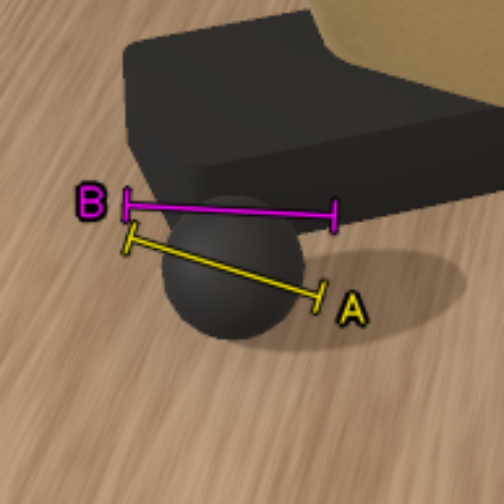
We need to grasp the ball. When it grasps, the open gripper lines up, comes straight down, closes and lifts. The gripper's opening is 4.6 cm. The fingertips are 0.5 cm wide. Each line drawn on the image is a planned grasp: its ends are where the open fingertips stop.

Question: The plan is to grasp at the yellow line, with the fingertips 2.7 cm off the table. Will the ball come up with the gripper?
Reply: No.
